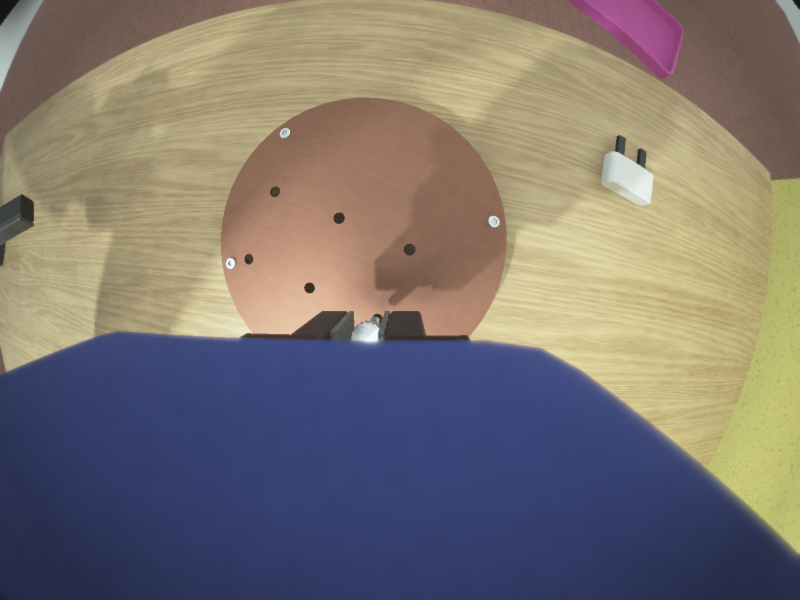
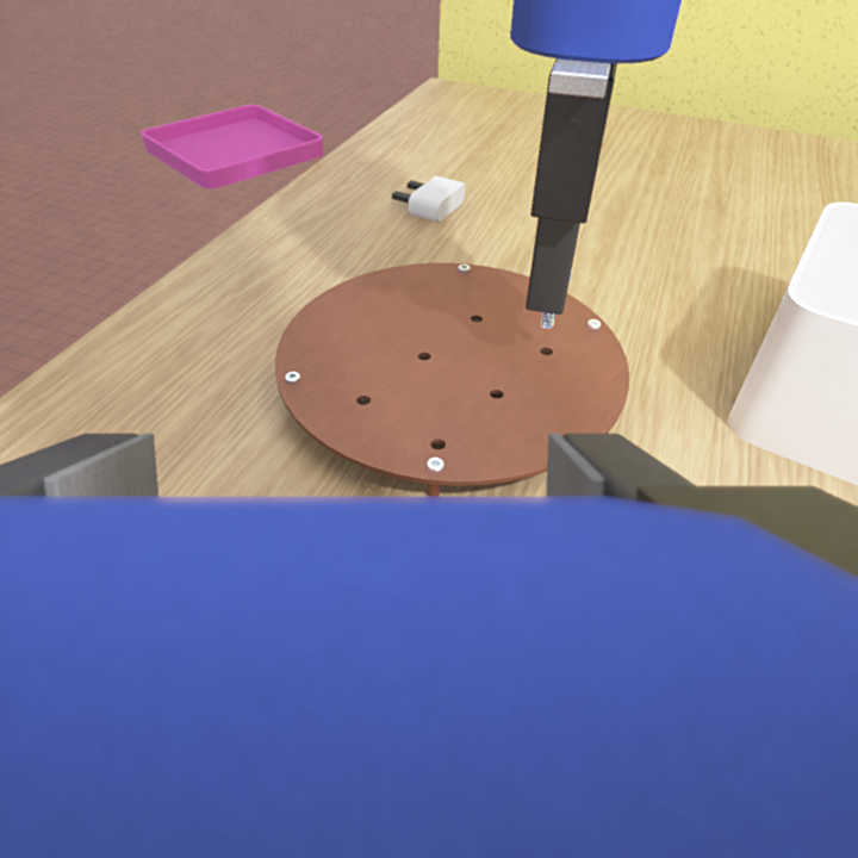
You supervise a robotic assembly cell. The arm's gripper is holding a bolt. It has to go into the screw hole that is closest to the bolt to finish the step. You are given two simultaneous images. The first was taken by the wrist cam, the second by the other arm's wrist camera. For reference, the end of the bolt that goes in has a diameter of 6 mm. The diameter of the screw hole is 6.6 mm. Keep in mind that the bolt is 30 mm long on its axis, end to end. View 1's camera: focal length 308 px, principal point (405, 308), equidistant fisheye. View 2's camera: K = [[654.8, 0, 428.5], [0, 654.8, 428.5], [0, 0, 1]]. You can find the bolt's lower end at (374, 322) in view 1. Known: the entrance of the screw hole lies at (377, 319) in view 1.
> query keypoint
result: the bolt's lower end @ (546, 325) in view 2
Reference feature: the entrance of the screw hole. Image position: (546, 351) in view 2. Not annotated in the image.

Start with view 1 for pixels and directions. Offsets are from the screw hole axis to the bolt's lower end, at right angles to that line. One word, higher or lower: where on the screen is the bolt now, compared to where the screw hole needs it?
higher

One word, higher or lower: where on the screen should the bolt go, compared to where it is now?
lower

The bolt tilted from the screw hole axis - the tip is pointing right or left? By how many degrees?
0.0°
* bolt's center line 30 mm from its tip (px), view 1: (367, 338)
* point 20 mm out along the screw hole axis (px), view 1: (373, 328)
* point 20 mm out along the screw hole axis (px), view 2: (552, 317)
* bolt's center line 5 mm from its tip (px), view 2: (548, 316)
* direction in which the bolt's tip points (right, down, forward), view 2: [-0.03, 0.72, 0.69]
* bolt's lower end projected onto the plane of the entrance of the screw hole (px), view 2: (542, 350)
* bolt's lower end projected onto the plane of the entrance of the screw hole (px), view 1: (377, 315)

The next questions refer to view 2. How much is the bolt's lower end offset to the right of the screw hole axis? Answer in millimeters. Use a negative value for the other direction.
-2.0

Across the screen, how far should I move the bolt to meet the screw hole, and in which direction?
2.0 mm to the right
